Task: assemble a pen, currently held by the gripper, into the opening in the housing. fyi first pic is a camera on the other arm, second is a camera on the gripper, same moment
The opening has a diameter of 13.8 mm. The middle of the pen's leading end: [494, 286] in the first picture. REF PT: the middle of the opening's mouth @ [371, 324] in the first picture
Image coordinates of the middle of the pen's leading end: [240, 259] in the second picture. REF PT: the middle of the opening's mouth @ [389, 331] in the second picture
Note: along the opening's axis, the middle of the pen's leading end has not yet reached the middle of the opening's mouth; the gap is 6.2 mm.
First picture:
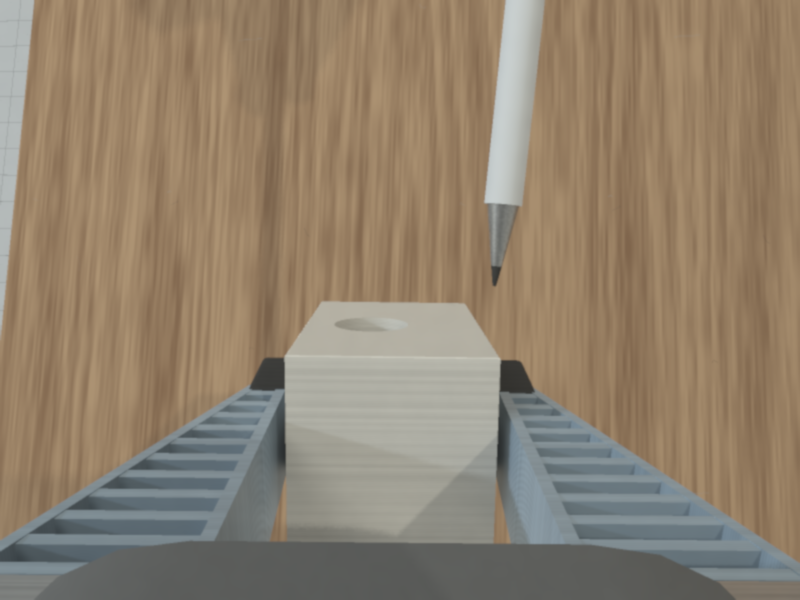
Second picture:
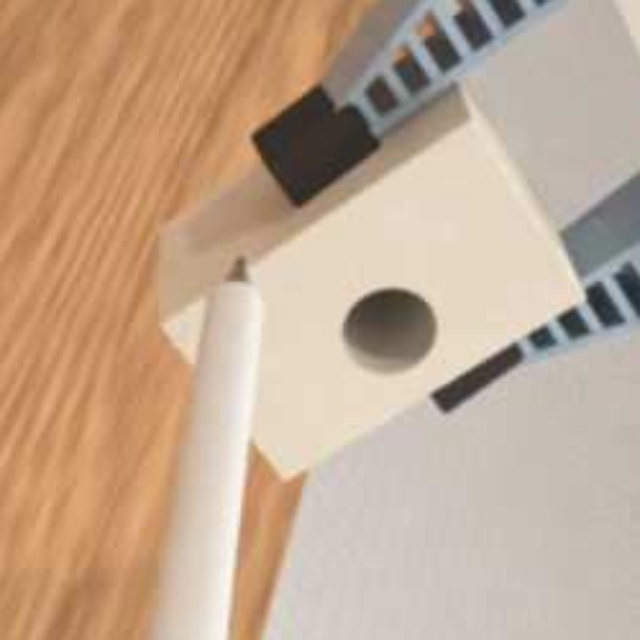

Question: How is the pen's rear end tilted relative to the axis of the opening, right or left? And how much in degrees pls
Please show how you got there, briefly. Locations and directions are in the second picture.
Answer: Leading end at [240, 259]
50 mm back along its center line: [216, 429]
If it were straight, that would be at [255, 443]
The difference has a component of 35.9 px left
At about 8.83 px/mm, that's 35.9 / 8.83 = 4.1 mm
Its rear end leans asin(4.1 / 50) = 5° that way, so its leading end points right
Final answer: 5 degrees left
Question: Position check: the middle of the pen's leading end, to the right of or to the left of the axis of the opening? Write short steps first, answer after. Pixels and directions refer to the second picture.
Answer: Leading end at [240, 259], opening at [389, 331]
Gap along the axis ≈ 6.2 mm
Pushed straight in, it lands at [239, 241]
Its miss has a component of 134.0 px left
Scale that way ≈ 7.09 px/mm
Offset = 134.0 / 7.09 = 18.9 mm
Final answer: left
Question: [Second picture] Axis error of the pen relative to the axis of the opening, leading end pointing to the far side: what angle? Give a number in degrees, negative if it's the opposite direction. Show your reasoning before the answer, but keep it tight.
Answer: If it were straight, the pen would be seen about 24° from end-on
It's seen about 22° from end-on
Its rear end leans 24 - 22 = 2° to the near side, so its leading end points to the far side
Final answer: 2
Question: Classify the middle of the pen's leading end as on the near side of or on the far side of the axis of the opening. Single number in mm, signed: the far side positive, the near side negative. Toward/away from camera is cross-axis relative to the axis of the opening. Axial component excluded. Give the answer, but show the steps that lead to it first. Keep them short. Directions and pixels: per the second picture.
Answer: The second picture: leading end at [240, 259], opening at [389, 331]
The first picture: leading end at [494, 286], opening at [371, 324]
Let g be the gap along the axis, d the offset away from the second picture's camera, and s the offset to the right in the second picture
s ≈ -18.9 mm
In the second picture it looks -14.3 mm out along the axis: 0.46 g + 0.89 d + 0.07 s = -14.3
In the first picture it looks 7.7 mm out along the axis: 0.98 g + 0.09 d - 0.17 s = 7.7
Solving: g = 6.2 mm, d = -17.8 mm
Final answer: -17.8
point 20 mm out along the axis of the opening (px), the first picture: [372, 216]
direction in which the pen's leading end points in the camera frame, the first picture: [-0.09, 0.99, 0.10]
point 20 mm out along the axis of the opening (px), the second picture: [404, 398]
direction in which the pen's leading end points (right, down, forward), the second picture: [0.08, -0.56, 0.82]
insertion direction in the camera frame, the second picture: [0.00, -0.59, 0.81]
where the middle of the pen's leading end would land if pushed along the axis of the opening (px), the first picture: [493, 316]
